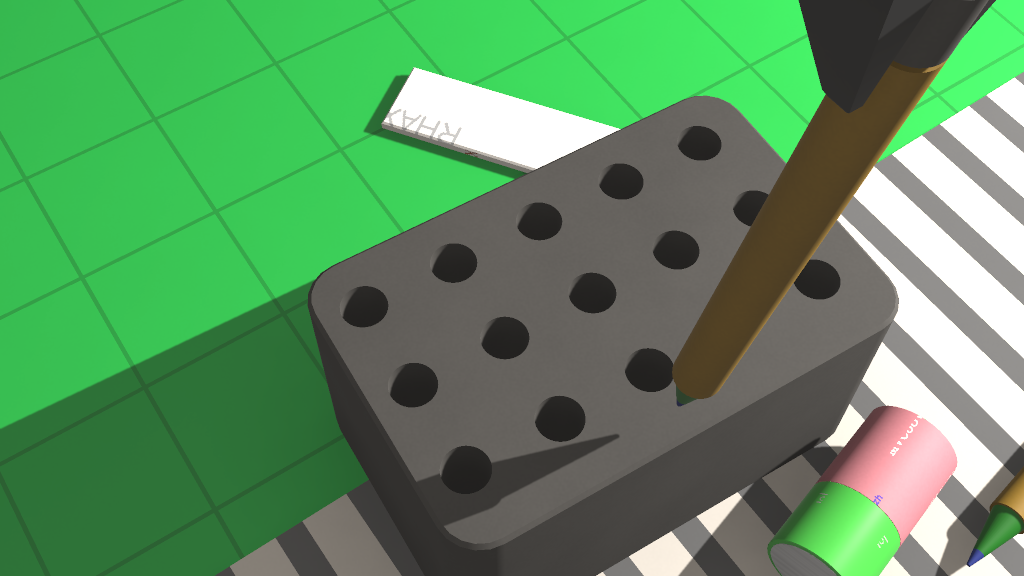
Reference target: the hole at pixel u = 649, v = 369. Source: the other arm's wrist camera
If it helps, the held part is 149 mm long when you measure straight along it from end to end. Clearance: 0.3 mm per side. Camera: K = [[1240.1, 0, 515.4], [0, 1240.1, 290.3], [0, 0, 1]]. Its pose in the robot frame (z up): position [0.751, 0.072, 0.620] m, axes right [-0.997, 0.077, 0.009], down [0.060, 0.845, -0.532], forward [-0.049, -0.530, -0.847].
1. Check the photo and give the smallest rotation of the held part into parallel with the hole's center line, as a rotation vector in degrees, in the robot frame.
[7, 4, 0]
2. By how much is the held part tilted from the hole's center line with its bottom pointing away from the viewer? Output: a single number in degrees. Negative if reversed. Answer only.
5
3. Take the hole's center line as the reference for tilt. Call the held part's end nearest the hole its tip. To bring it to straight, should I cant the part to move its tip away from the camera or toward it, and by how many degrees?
Tip toward the camera, 5°
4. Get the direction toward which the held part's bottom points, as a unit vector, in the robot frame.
[0.08, -0.13, -0.99]
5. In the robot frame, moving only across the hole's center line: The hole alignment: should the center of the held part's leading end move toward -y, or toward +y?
-y
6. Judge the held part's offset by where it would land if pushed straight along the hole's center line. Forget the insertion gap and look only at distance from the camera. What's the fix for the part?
Move it away from the camera.
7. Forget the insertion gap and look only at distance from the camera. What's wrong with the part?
Too close to the camera.
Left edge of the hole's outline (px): (625, 364)
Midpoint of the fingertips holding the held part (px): (879, 81)
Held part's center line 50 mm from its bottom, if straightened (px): (711, 282)
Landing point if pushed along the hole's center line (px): (675, 419)
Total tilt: 9 degrees
